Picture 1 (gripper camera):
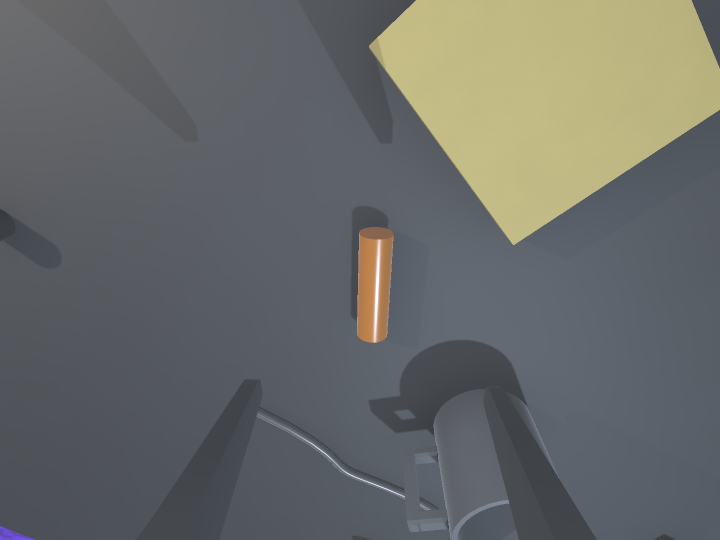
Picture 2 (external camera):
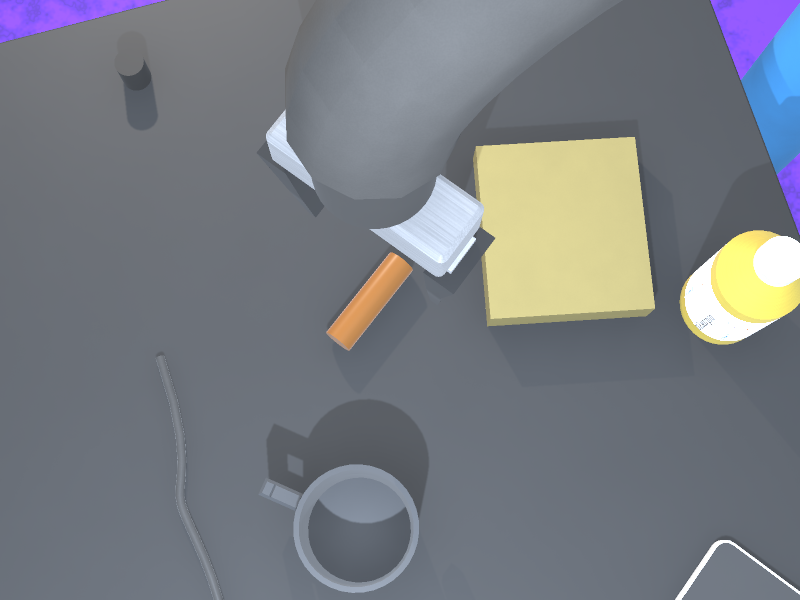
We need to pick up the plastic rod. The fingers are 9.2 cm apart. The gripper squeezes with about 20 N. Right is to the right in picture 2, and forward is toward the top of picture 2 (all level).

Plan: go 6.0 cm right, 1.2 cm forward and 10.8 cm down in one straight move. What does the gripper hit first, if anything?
The box
